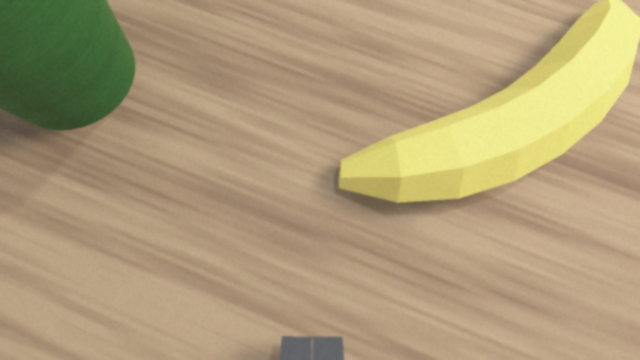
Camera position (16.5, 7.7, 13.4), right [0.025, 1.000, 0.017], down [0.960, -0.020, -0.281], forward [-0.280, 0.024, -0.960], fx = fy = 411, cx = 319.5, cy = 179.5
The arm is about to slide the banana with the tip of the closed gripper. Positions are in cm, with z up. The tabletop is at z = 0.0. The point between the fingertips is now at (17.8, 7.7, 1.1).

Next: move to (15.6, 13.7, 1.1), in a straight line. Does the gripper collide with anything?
No.

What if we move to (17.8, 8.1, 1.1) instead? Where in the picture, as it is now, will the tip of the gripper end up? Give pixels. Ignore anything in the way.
(325, 346)

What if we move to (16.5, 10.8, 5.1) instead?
(468, 296)
